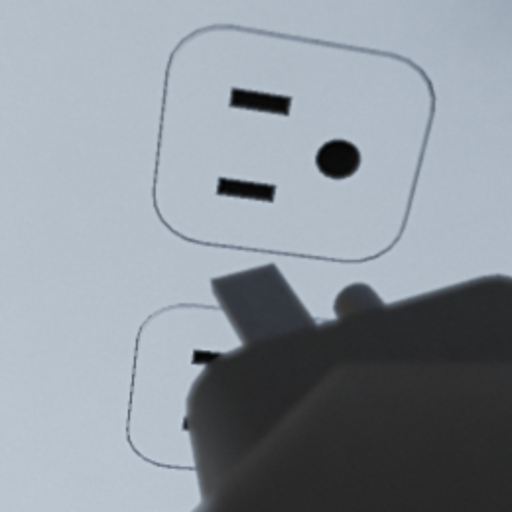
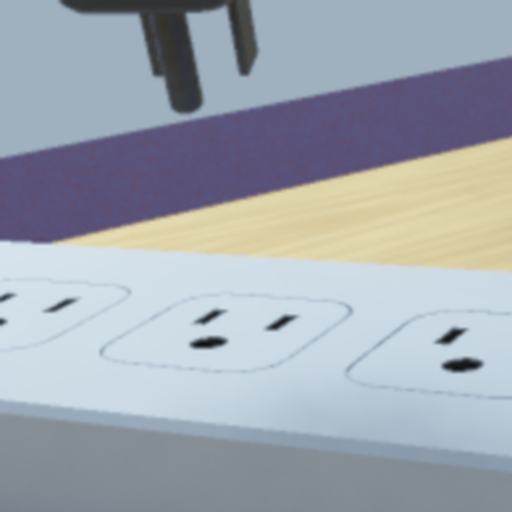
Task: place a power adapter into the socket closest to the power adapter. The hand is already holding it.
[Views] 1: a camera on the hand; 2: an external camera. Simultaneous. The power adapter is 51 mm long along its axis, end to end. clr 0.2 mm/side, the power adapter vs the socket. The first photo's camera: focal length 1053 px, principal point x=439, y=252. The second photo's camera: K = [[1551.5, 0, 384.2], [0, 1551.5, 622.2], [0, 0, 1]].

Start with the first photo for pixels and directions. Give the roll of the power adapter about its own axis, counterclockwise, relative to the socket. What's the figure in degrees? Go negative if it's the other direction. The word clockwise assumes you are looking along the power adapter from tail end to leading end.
14
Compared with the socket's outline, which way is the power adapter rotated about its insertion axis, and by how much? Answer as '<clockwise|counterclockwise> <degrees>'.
counterclockwise 14
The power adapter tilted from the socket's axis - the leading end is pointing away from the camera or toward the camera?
Away
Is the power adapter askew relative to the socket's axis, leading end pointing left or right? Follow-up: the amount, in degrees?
Left, 19 degrees
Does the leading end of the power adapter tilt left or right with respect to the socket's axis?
Left
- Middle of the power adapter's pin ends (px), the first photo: x=298, y=315
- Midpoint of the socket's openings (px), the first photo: x=293, y=152
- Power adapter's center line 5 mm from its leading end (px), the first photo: x=316, y=341
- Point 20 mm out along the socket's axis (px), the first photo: x=296, y=233
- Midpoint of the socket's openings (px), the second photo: x=228, y=330
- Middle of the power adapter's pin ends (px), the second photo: x=198, y=85
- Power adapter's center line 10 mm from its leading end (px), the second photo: x=184, y=17
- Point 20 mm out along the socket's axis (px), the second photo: x=211, y=198
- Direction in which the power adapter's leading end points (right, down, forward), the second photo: [0.10, 0.67, 0.74]
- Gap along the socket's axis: 35.8 mm
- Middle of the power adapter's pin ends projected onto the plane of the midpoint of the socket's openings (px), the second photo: x=228, y=330
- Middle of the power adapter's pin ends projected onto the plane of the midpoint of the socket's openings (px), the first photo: x=292, y=152
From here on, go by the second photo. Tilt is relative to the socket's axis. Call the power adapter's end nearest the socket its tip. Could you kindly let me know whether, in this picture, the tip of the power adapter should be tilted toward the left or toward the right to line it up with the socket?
The tip should be tilted toward the left.
